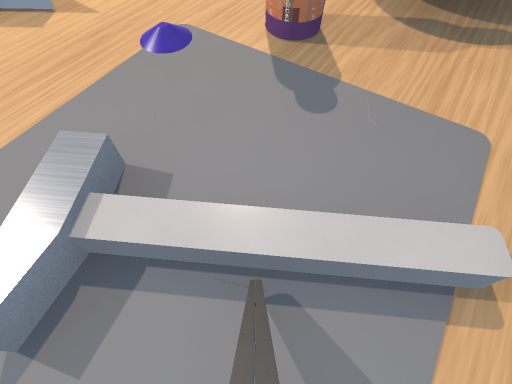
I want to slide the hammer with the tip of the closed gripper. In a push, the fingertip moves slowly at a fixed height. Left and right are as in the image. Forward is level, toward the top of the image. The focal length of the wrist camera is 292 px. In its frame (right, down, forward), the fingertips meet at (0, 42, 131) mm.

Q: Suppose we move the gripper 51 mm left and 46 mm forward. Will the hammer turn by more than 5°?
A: Yes

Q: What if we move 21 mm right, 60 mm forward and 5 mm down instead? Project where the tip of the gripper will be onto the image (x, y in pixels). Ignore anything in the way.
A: (291, 181)
